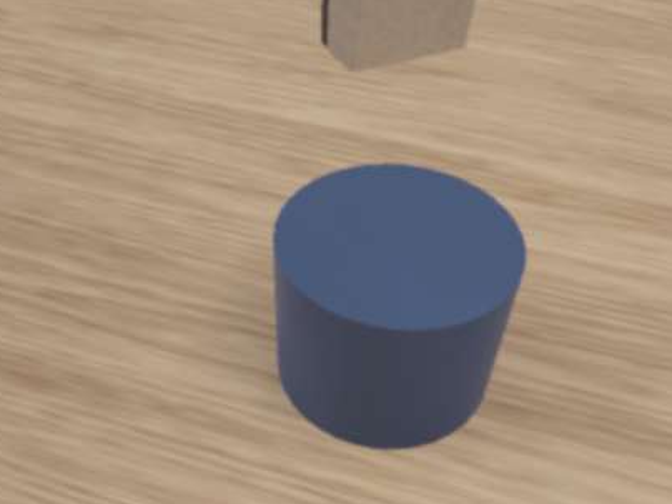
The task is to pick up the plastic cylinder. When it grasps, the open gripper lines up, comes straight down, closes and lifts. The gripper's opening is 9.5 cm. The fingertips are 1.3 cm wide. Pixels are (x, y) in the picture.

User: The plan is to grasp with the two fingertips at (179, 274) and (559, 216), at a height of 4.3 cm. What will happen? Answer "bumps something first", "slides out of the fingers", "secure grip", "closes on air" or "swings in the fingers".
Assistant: secure grip
